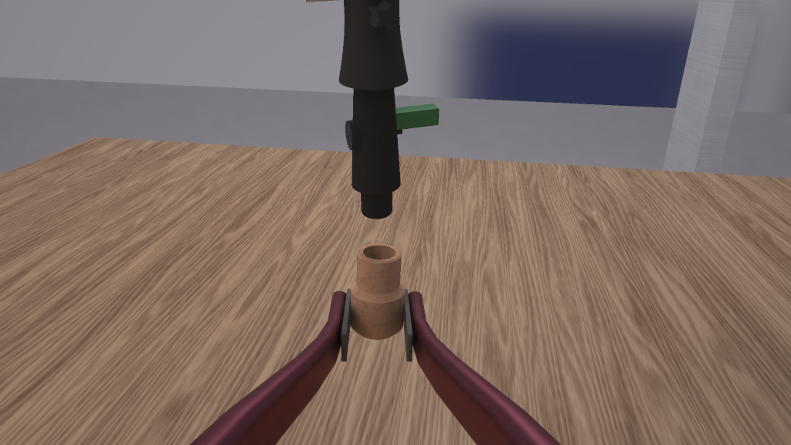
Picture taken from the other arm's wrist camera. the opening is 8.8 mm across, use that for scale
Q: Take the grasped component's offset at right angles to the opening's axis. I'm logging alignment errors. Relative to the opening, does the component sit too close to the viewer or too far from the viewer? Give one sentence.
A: It sits too far from the viewer.
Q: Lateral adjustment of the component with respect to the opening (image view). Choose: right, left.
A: Right
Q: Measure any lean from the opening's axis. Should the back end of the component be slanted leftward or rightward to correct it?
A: It should be slanted rightward.
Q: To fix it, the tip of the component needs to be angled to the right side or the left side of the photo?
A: It needs to be angled to the left side.
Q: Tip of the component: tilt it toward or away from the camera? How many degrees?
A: Toward, 9°
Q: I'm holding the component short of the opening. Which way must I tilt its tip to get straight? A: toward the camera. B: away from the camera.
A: A
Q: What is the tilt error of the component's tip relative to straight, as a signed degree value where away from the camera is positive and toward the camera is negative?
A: +9°
